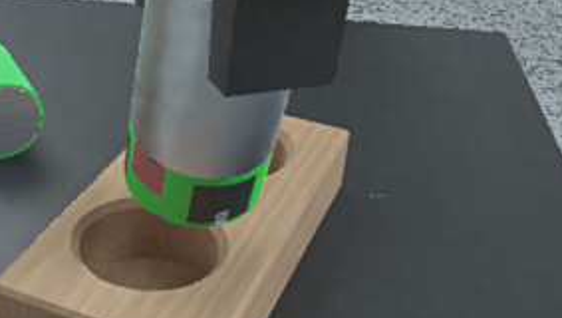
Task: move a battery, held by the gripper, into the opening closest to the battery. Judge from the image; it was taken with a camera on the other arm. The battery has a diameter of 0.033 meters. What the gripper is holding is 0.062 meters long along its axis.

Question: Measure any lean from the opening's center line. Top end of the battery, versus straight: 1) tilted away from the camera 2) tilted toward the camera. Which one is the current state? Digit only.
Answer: 2
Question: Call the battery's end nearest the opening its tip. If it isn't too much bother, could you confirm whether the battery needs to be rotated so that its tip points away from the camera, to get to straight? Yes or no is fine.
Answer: No
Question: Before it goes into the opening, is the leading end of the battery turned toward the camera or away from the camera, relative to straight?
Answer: away
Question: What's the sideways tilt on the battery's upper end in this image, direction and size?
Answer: Right, 5°
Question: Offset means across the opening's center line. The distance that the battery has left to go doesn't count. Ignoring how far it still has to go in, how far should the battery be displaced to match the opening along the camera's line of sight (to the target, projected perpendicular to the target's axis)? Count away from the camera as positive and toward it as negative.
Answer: -4.3 mm
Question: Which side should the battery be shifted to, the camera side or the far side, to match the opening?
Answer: The camera side, 4.3 mm.
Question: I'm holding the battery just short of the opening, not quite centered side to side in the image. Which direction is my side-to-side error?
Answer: Rightward.
